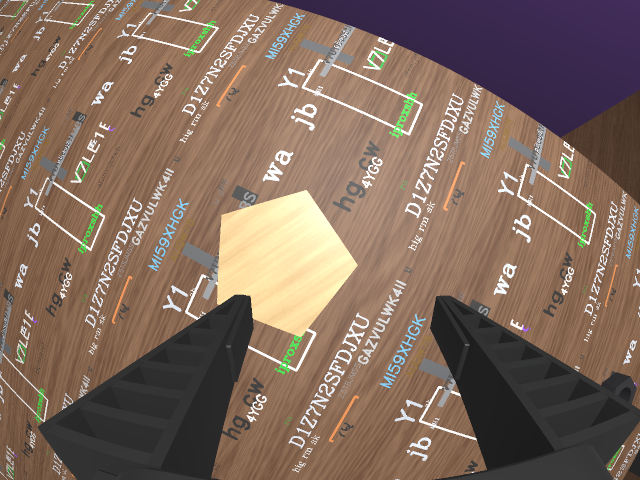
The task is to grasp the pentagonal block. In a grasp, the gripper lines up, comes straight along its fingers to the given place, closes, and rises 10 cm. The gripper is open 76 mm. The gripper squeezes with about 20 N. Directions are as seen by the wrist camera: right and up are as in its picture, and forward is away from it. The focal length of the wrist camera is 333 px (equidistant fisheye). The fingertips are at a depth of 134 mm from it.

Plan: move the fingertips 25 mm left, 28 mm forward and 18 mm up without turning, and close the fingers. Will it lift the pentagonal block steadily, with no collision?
Yes.
